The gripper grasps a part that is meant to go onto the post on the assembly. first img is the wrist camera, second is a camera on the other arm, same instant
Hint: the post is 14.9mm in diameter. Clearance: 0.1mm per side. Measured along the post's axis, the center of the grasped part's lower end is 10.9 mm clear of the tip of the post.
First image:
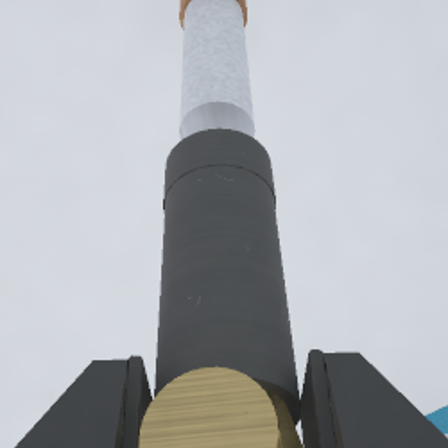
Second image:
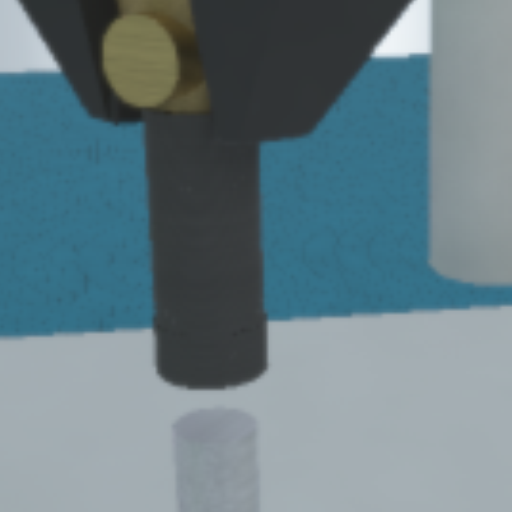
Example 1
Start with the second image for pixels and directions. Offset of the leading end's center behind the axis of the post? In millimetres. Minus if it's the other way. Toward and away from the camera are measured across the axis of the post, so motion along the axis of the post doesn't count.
-0.1
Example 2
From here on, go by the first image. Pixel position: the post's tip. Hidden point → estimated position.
(217, 132)
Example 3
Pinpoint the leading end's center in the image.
(218, 168)
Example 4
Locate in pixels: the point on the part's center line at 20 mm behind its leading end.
(221, 253)
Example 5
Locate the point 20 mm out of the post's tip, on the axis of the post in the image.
(219, 204)
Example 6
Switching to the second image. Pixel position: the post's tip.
(215, 425)
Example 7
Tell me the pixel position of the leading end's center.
(212, 368)
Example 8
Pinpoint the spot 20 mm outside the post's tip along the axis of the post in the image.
(210, 318)
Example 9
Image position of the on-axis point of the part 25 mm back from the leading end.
(205, 230)
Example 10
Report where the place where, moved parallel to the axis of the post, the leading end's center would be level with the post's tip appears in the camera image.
(214, 425)
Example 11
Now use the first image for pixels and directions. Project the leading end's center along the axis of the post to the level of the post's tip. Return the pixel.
(217, 131)
